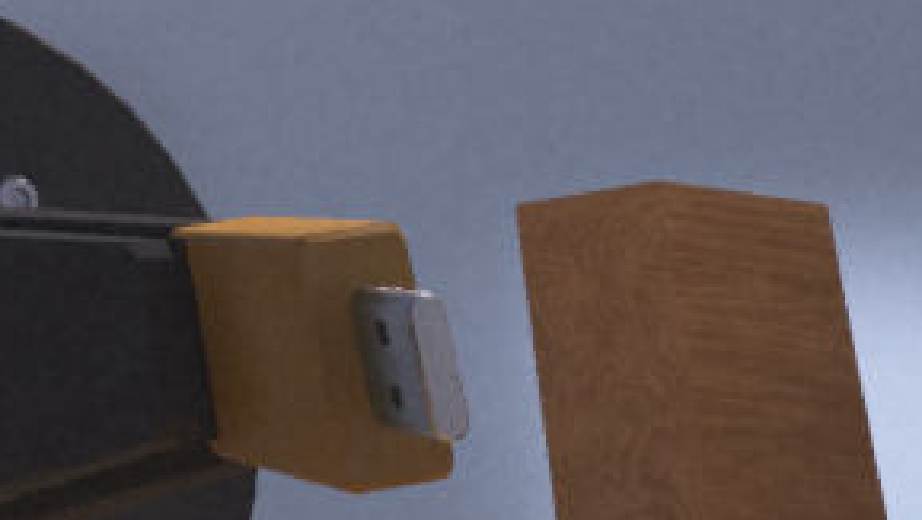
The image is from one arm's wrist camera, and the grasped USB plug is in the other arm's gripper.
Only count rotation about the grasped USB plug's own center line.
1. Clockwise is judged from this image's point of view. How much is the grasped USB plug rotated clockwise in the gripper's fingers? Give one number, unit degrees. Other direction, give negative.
-5
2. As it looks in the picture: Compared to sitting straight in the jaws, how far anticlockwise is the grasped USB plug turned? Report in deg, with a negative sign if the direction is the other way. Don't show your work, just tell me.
5
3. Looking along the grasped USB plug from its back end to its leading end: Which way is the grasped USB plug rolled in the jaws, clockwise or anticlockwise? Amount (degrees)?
5 deg clockwise
